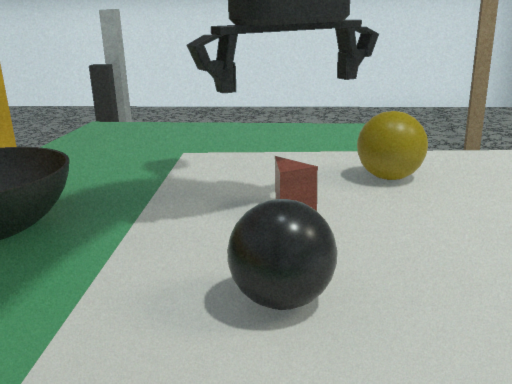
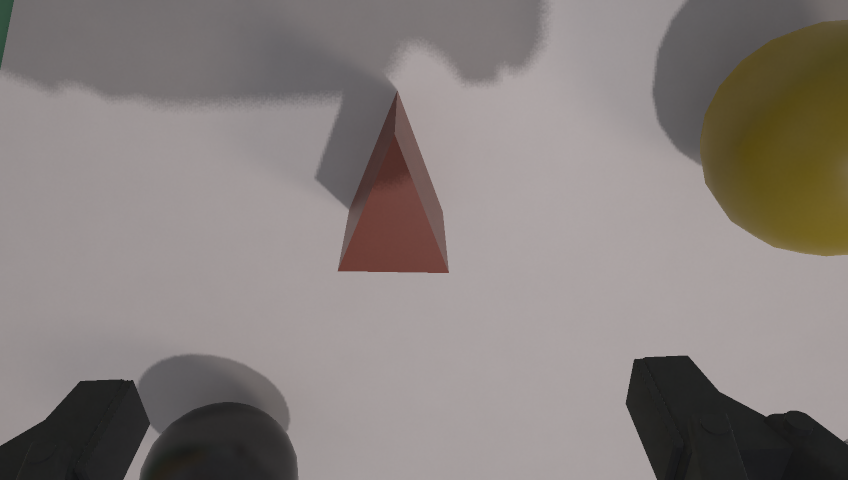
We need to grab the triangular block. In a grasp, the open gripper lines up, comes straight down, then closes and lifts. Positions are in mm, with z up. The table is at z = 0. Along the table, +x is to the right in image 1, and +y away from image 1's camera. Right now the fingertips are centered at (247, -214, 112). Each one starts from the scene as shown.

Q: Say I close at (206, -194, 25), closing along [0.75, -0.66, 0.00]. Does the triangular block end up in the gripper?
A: No

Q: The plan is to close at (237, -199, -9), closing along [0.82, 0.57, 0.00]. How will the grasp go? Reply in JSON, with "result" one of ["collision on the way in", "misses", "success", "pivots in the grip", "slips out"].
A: {"result": "collision on the way in"}

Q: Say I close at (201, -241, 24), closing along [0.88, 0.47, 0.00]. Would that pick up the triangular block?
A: No.

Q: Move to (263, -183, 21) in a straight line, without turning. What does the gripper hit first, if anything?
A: The ball

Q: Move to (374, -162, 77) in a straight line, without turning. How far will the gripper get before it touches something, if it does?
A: All the way

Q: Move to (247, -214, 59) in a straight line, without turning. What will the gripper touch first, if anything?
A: Nothing
